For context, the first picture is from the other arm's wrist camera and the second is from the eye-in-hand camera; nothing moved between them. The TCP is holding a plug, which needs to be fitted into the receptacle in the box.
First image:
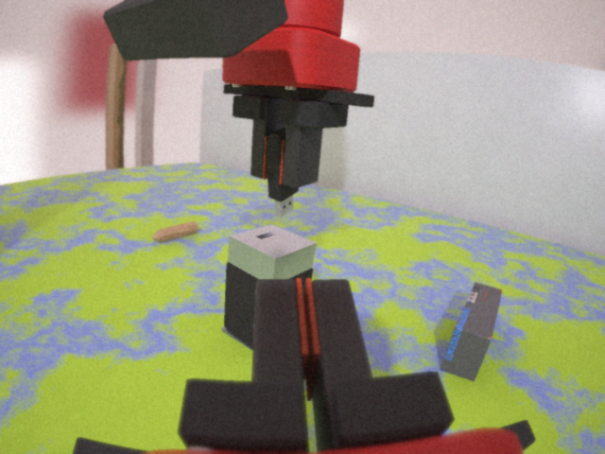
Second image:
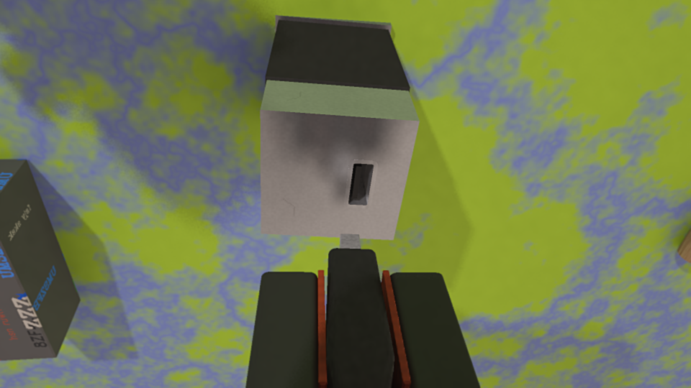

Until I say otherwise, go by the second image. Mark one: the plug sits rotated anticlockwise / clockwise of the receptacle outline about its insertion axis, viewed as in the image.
anticlockwise
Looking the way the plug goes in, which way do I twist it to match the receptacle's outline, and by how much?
Clockwise, 2.6°
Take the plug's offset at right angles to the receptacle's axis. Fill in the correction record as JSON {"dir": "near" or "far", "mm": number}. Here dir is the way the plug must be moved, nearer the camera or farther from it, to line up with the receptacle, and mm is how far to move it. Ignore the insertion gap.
{"dir": "near", "mm": 11.0}
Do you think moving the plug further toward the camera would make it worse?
No
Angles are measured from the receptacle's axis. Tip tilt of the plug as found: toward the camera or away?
As found, the tip is tilted 15.9° away from the camera.
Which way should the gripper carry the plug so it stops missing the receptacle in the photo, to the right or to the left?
It should carry it to the right.
